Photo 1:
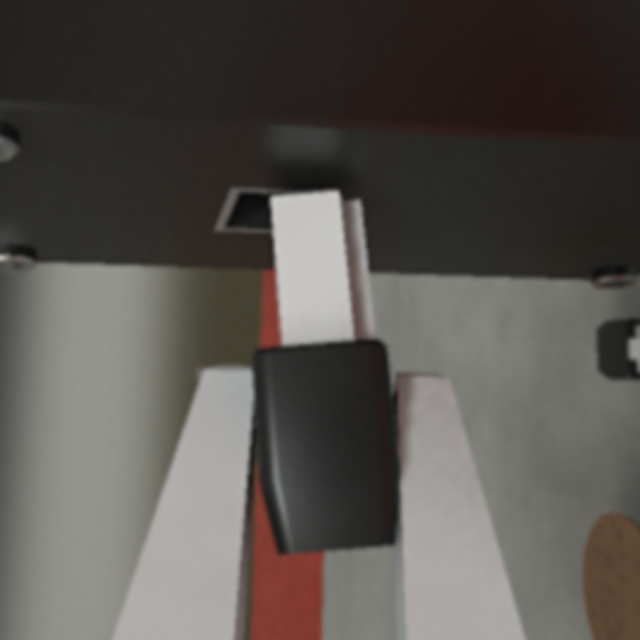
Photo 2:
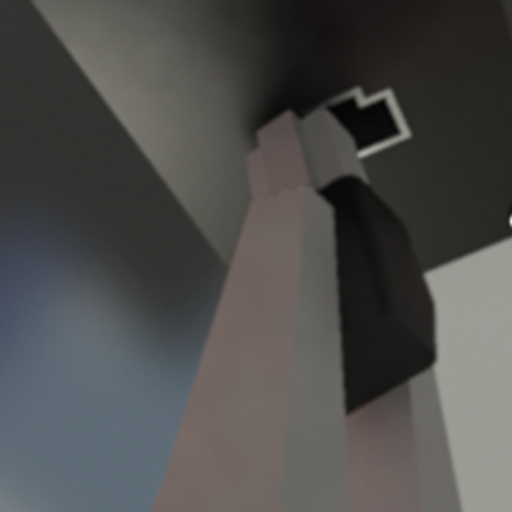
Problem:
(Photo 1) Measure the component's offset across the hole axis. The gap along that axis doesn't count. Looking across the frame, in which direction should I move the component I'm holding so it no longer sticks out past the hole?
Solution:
To the left.
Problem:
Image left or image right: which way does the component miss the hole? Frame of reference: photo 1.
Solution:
Image right
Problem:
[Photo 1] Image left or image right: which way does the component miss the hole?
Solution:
Image right
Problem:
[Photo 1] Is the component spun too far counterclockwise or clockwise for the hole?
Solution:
Counterclockwise
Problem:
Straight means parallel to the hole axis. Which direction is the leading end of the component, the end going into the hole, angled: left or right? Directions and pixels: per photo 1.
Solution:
left
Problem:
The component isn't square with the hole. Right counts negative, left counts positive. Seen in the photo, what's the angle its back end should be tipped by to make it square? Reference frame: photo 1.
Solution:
3.3°
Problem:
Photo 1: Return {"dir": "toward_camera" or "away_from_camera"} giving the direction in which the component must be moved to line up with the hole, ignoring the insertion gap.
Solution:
{"dir": "away_from_camera"}
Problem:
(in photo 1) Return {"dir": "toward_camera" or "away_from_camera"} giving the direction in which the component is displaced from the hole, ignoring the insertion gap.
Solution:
{"dir": "toward_camera"}
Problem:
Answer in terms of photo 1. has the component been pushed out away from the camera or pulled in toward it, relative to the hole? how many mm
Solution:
pulled in toward the camera, 5.2 mm
